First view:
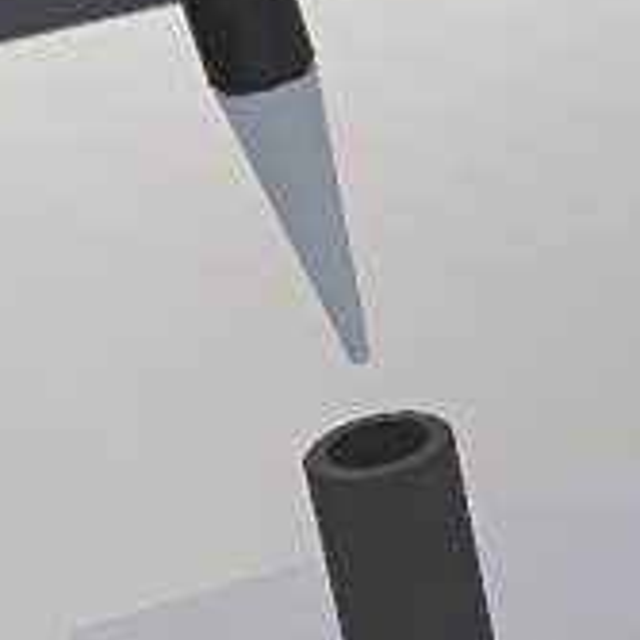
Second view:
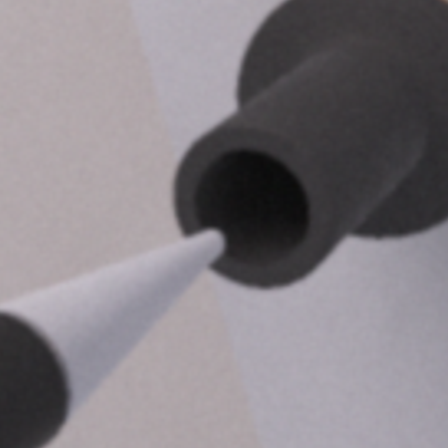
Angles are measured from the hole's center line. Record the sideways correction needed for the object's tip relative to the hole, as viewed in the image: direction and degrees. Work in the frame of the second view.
Left, 6°
